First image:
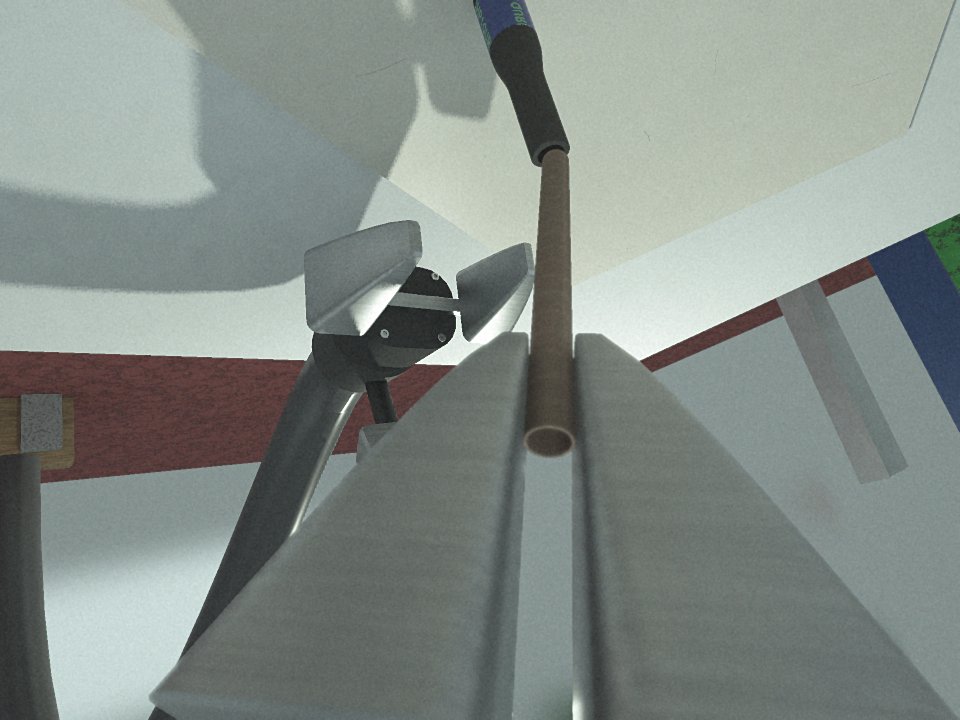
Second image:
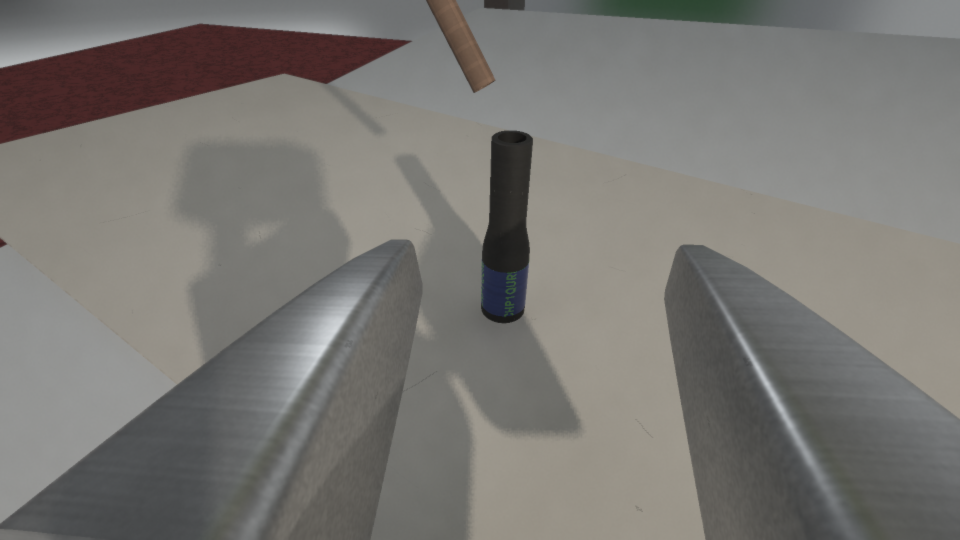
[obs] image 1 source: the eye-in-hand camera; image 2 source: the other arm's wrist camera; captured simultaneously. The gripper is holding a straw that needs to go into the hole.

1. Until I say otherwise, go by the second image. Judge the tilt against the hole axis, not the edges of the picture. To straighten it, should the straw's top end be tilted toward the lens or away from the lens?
Toward the lens, 19 degrees.

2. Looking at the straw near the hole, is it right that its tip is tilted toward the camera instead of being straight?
Yes

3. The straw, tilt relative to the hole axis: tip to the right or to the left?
right

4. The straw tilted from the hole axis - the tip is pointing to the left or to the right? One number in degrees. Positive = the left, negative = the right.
-30

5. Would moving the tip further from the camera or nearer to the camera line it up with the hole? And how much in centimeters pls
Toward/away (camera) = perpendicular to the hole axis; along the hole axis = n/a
0.99 cm nearer
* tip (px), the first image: (555, 162)
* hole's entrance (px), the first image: (550, 154)
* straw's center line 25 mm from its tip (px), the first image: (554, 200)
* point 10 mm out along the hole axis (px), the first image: (559, 178)
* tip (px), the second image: (484, 86)
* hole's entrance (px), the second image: (512, 137)
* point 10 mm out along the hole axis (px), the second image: (514, 106)
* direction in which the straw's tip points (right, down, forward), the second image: [0.48, 0.84, 0.26]
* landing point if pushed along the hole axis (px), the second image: (483, 125)
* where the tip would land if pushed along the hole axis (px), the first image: (543, 128)

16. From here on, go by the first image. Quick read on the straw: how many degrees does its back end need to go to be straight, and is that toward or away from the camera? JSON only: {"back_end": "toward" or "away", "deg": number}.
{"back_end": "away", "deg": 34}

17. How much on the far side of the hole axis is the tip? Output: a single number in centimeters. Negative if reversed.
-1.39

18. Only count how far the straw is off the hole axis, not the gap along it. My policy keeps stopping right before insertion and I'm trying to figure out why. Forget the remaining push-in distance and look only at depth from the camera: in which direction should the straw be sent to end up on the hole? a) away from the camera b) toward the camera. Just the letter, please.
a
